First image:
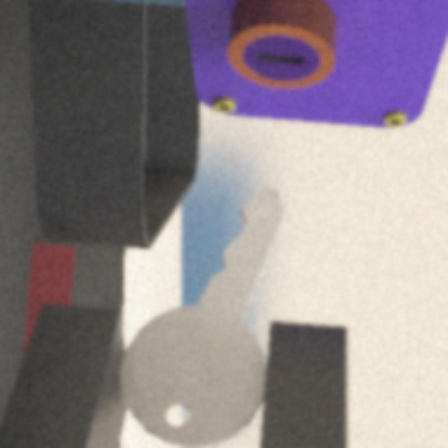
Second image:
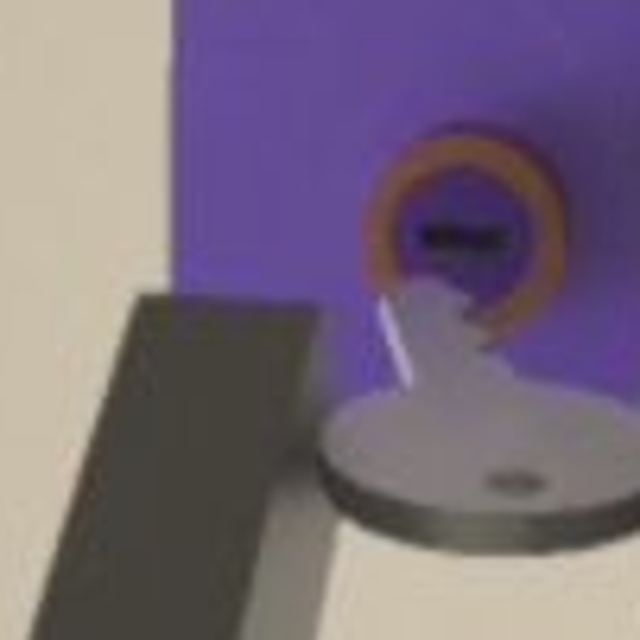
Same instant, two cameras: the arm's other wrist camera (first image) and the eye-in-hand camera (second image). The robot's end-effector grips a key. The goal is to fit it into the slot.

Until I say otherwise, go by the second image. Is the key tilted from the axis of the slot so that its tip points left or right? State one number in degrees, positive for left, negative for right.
15.5
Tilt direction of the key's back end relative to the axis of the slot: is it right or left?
Right
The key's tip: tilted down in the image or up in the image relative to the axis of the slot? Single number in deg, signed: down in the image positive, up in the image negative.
-4.8
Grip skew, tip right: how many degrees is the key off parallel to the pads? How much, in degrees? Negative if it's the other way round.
-15.9
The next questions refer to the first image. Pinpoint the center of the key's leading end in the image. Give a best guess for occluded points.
(270,190)
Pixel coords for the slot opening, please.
(281,59)
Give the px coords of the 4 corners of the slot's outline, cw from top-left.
(258,53), (304,57), (304,64), (258,60)
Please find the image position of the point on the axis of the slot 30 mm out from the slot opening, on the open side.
(269,218)
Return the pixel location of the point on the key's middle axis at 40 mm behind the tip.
(183,402)
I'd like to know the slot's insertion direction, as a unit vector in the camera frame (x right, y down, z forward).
[0.06, -0.98, 0.21]
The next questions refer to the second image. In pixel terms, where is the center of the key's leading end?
(425,291)
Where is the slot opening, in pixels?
(461,237)
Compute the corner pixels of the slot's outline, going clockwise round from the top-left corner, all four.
(417,222), (505,228), (504,253), (416,247)
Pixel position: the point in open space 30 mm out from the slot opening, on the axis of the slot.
(411,323)
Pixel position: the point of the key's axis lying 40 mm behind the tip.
(508,490)
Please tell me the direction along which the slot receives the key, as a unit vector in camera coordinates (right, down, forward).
[-0.01, -0.34, 0.94]
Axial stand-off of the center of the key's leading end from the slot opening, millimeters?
24.3 mm
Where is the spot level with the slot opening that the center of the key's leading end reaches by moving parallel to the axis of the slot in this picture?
(463,225)
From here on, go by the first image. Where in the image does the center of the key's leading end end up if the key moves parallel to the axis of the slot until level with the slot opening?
(280,62)
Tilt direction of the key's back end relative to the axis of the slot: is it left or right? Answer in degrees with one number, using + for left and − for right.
16.0
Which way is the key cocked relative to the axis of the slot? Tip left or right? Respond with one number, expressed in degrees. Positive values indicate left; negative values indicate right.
-16.0
